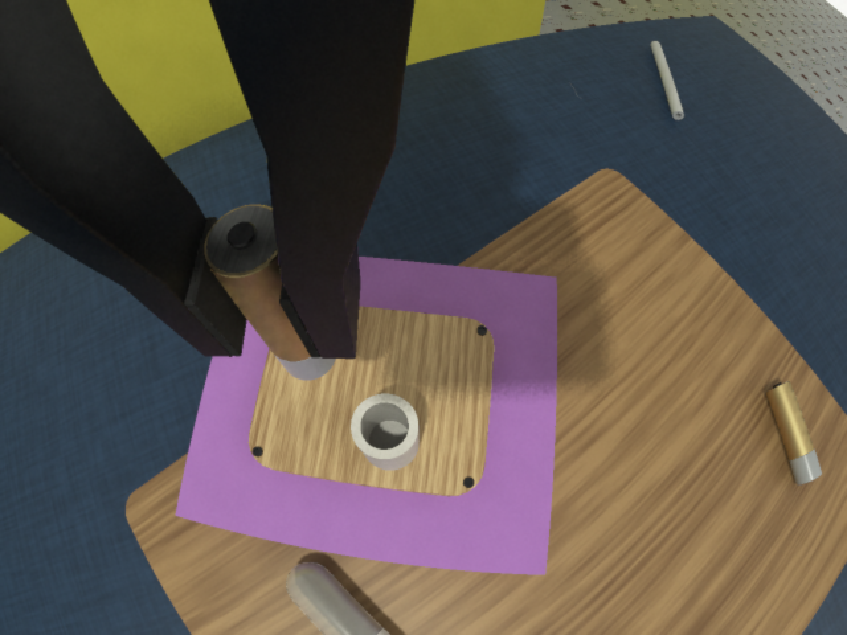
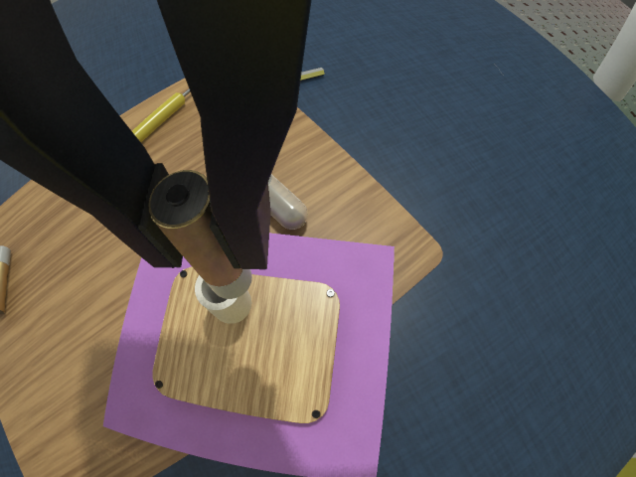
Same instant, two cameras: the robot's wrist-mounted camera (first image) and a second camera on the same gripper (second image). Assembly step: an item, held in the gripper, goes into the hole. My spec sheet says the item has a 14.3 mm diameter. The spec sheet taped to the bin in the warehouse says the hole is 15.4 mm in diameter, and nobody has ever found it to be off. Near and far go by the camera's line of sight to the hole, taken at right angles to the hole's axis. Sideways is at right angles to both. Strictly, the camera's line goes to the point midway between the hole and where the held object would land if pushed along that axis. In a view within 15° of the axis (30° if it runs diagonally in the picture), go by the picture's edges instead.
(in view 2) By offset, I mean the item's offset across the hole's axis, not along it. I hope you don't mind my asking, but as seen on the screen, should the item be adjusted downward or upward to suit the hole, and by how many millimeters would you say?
Upward, 9.4 mm
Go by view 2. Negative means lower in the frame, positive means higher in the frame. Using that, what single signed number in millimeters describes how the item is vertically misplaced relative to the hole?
-9.4 mm
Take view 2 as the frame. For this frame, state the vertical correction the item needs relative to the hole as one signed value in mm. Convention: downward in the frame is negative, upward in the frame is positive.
+9.4 mm
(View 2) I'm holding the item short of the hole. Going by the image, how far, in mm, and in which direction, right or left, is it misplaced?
16.2 mm, right
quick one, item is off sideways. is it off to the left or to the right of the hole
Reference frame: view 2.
to the right
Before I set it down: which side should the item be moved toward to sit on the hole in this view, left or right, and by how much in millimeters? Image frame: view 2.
Left, 16.2 millimeters
